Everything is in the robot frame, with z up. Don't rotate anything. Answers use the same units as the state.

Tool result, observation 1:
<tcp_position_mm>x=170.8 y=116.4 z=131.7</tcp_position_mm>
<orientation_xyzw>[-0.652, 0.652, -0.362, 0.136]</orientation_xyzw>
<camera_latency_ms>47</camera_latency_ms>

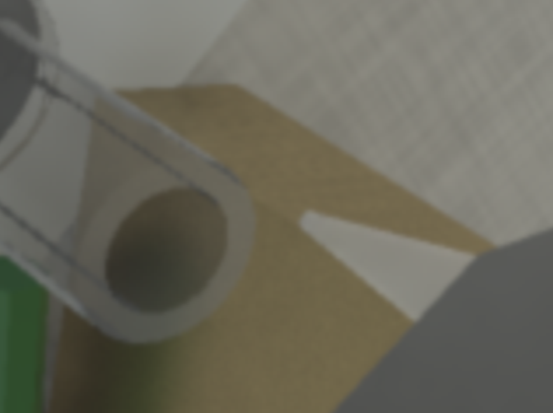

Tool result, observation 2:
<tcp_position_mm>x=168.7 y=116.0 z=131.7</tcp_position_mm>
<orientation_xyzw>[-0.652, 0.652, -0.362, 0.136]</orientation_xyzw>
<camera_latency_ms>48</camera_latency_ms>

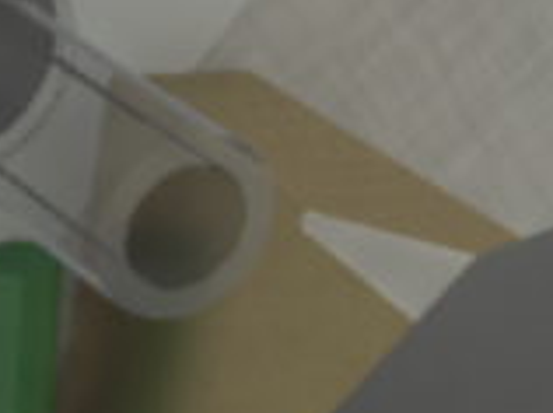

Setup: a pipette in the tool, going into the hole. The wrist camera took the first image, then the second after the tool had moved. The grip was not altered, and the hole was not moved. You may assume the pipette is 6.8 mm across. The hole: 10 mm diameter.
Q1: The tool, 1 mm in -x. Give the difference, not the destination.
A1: x=-1.0 y=0.0 z=0.0

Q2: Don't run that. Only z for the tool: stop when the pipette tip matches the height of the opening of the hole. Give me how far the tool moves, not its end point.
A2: x=0.0 y=0.0 z=-7.2
